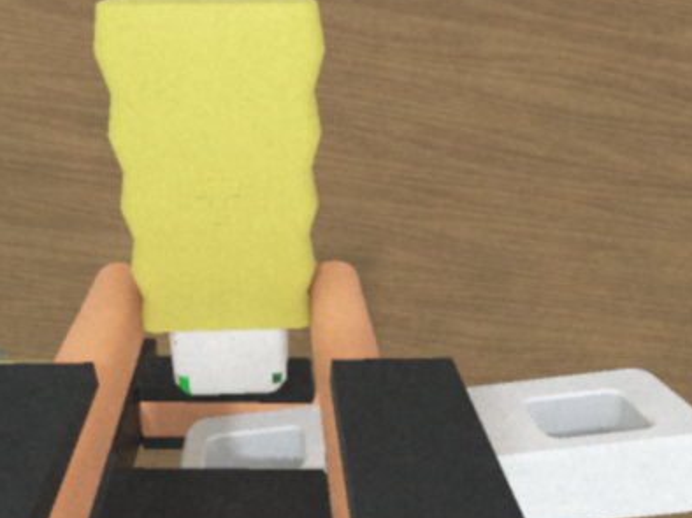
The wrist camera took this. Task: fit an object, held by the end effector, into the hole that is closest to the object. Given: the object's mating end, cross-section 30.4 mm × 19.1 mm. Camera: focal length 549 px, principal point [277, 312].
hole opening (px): [254, 450]
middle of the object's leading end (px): [232, 373]
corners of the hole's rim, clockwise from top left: [208, 436], [301, 425], [304, 465], [202, 477]
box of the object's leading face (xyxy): [183, 354, 279, 395]
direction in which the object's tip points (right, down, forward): [0.00, 0.83, 0.56]
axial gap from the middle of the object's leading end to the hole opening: 30.1 mm
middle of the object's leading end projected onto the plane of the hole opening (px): [247, 456]
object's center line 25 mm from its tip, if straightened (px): [217, 294]
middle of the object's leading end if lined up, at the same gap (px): [239, 368]
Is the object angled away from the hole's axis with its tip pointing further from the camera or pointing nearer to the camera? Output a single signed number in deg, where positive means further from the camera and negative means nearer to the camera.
10
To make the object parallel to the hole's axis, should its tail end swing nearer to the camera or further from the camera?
further
